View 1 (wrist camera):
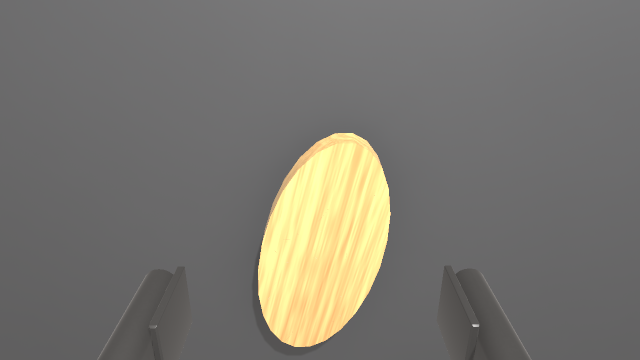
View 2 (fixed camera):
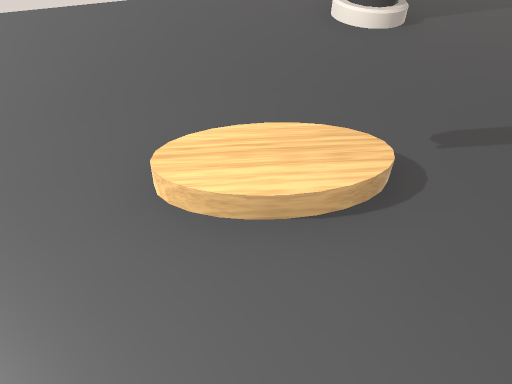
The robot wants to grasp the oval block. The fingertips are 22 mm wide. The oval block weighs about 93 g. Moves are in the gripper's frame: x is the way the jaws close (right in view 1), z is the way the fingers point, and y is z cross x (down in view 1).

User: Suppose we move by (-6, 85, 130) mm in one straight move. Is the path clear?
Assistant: No

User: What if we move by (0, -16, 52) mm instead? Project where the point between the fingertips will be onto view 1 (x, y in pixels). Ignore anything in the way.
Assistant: (314, 183)
